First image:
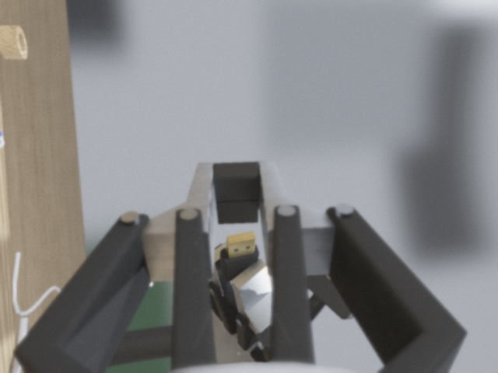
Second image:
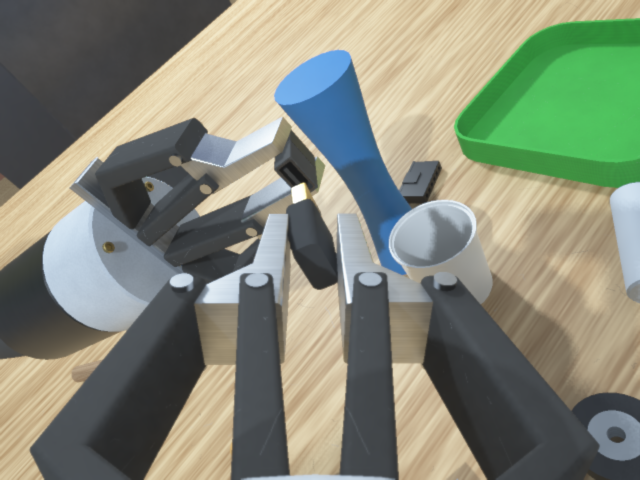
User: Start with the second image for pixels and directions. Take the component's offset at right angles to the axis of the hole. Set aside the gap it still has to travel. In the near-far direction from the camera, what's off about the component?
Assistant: It's too near the camera.

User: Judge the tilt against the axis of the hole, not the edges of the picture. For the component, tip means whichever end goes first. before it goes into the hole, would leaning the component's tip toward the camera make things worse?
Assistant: yes

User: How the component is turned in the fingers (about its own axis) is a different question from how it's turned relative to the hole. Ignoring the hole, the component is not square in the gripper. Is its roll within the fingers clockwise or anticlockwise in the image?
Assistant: Anticlockwise

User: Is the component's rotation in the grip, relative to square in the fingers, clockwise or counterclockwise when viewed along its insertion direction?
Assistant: Counterclockwise

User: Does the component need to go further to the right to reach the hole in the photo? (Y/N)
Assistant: N

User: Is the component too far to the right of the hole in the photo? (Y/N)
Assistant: Y

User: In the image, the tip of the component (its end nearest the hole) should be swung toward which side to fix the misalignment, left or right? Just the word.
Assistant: right

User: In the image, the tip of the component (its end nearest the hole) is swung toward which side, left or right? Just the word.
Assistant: left

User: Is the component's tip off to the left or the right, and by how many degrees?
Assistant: The left, 3°

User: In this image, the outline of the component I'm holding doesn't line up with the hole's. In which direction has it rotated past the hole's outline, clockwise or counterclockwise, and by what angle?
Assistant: Clockwise, 14°.

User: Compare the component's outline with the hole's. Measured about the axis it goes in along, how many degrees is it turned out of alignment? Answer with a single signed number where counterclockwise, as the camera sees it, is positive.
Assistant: -14 degrees
